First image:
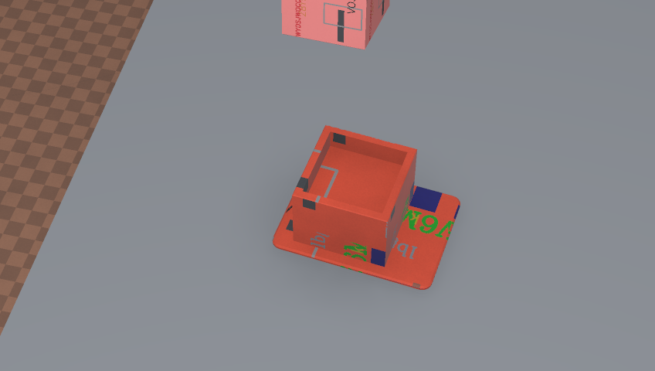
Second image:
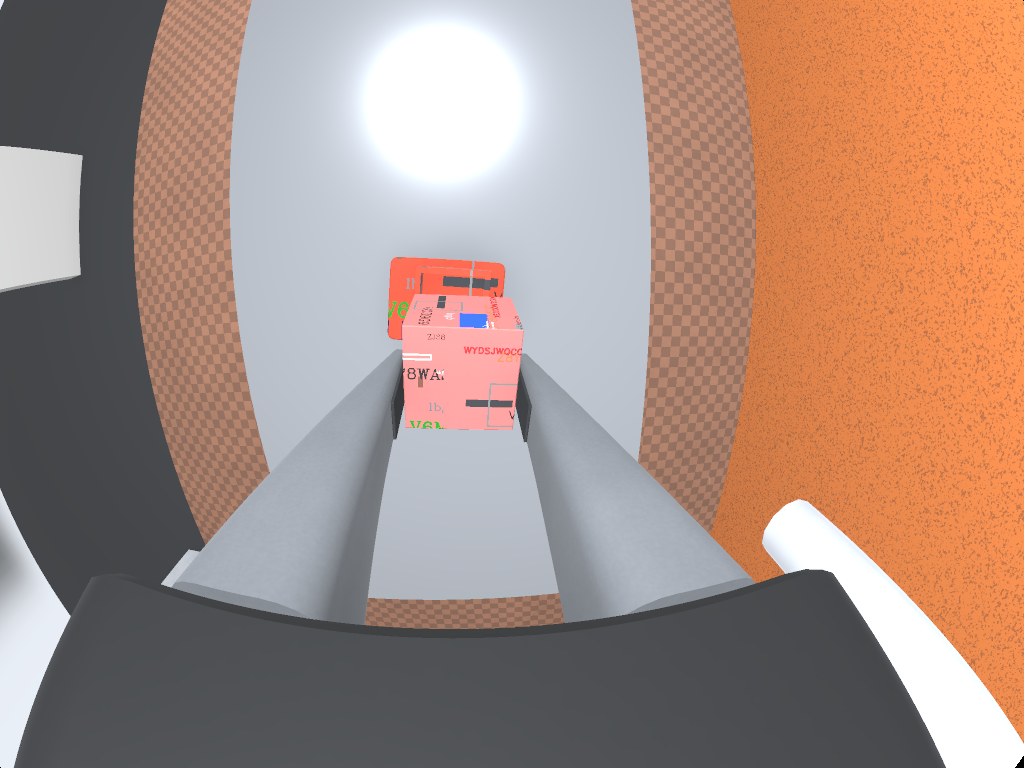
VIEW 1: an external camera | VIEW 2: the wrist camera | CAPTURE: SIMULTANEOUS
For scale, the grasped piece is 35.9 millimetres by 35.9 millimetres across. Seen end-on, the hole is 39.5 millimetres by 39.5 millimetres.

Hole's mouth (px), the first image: x=355, y=171
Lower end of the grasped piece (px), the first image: x=336, y=20
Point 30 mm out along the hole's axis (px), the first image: x=356, y=129
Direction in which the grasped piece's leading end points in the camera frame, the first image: [-0.01, 0.77, 0.64]
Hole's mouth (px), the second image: x=450, y=306
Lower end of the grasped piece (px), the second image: x=460, y=339
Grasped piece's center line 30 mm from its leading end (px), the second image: x=460, y=375
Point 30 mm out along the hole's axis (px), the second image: x=446, y=312
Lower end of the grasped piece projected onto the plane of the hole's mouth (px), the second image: x=468, y=311
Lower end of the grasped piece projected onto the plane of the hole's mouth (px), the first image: x=334, y=162
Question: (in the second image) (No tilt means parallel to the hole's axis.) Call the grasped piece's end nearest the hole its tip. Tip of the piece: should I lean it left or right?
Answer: Right.
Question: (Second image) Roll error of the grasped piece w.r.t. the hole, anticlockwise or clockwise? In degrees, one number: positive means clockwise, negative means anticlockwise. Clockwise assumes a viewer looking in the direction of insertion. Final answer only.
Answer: -1
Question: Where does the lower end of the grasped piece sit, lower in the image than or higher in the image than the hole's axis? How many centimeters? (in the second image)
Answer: Lower, 0.29 cm
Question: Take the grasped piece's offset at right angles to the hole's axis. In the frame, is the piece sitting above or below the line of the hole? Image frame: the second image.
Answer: Below
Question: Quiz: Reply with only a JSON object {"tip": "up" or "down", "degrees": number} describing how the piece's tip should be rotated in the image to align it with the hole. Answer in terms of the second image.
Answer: {"tip": "down", "degrees": 11}
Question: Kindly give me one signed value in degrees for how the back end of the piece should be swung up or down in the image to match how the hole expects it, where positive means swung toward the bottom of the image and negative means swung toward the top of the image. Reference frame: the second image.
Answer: -11°
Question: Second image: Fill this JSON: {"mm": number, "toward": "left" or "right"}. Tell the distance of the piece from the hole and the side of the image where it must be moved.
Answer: {"mm": 10.9, "toward": "left"}
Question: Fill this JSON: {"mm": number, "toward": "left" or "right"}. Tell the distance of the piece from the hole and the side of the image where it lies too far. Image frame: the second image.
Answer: {"mm": 10.9, "toward": "right"}
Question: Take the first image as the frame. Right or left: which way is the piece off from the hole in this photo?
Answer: It's off to the left.
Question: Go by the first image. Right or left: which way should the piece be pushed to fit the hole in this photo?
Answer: It should be pushed to the right.
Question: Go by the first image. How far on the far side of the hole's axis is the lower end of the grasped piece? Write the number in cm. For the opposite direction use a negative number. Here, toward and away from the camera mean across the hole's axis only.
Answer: 0.53
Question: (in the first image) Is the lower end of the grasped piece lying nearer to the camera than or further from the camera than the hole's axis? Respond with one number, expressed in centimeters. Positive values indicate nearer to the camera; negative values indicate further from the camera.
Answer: -0.53
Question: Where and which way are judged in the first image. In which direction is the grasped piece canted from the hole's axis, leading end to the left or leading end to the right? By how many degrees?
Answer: 0°
